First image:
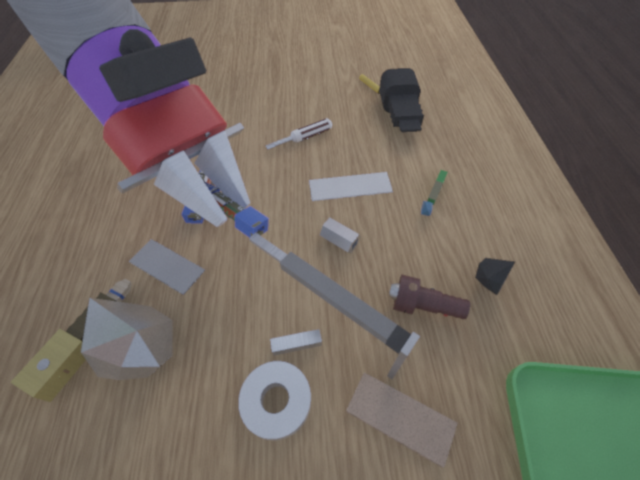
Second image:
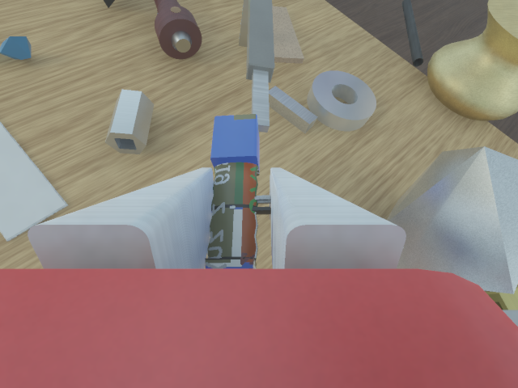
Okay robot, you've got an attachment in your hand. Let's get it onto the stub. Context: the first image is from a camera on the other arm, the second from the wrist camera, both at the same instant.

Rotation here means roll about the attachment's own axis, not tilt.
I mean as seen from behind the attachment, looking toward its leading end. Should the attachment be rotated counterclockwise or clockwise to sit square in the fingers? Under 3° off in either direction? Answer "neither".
Clockwise
